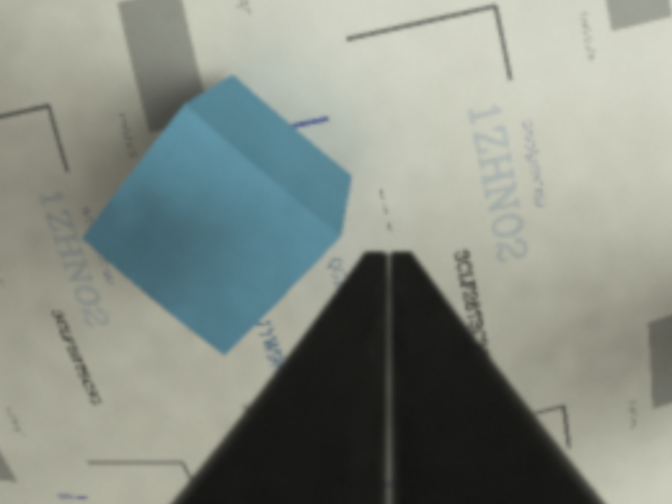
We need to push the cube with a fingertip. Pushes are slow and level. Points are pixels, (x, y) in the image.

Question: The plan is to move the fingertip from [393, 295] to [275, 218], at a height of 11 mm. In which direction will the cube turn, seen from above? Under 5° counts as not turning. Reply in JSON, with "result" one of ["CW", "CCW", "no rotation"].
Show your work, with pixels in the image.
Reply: In the image, it goes mostly left.
The center of mass is at [226, 206]. Projected to the push's height, it's at [238, 189].
The push's line passes through the center of mass.
Pushing left, through the center of mass, slides it with almost no turn.
Answer: {"result": "no rotation"}
